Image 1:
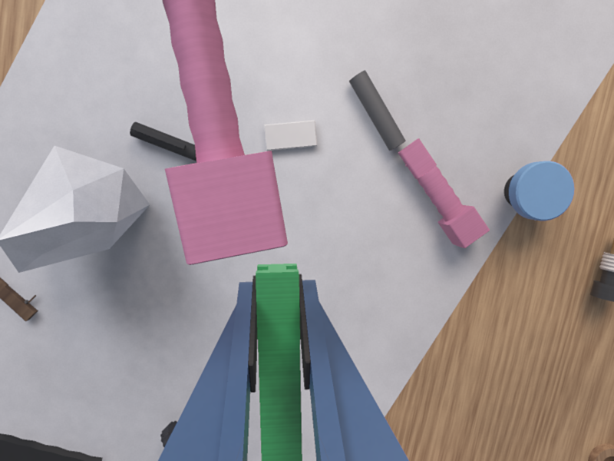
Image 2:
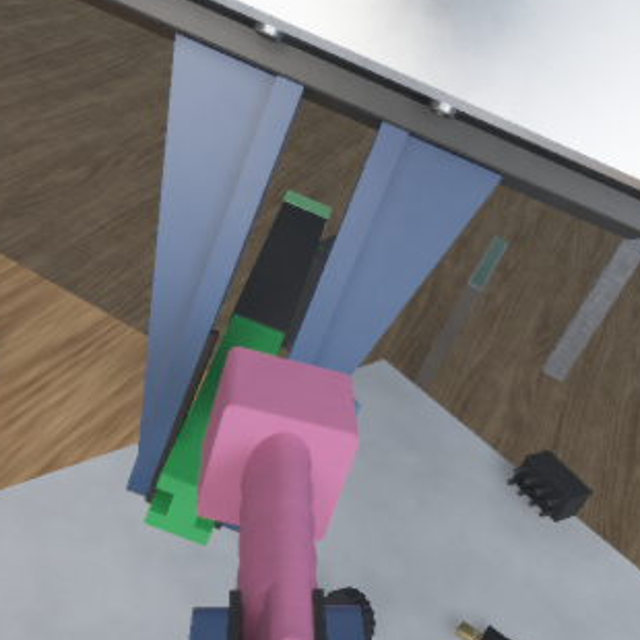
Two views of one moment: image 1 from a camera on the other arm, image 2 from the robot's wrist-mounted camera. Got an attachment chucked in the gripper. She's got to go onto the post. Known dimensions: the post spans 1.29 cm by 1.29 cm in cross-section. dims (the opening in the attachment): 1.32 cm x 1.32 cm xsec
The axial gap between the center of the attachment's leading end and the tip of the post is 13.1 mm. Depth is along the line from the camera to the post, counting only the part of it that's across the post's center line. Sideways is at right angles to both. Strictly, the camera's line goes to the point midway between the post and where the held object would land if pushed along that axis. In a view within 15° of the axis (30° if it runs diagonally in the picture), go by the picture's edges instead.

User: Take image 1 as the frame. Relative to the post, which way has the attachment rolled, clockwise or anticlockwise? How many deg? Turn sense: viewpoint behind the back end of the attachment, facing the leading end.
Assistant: 4° anticlockwise
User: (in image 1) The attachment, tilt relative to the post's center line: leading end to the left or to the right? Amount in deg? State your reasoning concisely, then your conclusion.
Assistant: Leading end at (238, 244)
30 mm back along its center line: (210, 105)
If it were straight, that would be at (233, 105)
The difference has a component of 22.4 px to the left
At about 4.83 px/mm, that's 22.4 / 4.83 = 4.6 mm
Its back end leans asin(4.6 / 30) = 9° that way, so its leading end points to the right
Answer: 9° right
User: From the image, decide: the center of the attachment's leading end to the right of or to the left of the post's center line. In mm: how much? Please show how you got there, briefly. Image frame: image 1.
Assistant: Leading end at (238, 244), post at (277, 267)
Gap along the axis ≈ 13.1 mm
Pushed straight on, it lands at (240, 302)
Its miss has a component of 36.5 px to the left
Scale that way ≈ 3.72 px/mm
Offset = 36.5 / 3.72 = 9.8 mm
Answer: 9.8 mm left
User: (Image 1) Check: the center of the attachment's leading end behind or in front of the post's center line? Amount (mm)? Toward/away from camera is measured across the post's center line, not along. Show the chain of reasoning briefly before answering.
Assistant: Image 1: leading end at (238, 244), post at (277, 267)
Image 2: leading end at (275, 413), post at (184, 510)
Let g be the gap along the axis, d the offset away from image 1's camera, and s the offset to the right in image 1
s ≈ -9.8 mm
In image 1 it looks 5.3 mm out along the axis: 0.98 g + 0.2 d + 0.01 s = 5.3
In image 2 it looks -20.4 mm out along the axis: 0.63 g + 0.77 d + 0.04 s = -20.4
Solving: g = 13.0 mm, d = -36.6 mm
Answer: 36.6 mm in front
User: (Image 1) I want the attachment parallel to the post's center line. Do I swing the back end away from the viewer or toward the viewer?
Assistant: away
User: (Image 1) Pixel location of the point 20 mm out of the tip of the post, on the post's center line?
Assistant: (275, 204)
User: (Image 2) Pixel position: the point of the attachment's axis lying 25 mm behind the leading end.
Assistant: (276, 498)
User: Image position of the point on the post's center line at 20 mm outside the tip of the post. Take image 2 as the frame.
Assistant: (157, 577)
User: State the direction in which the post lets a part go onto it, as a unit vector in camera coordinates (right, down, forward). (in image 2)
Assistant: [0.11, -0.56, 0.82]
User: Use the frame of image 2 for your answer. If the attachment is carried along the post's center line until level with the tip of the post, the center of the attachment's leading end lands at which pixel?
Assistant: (288, 374)
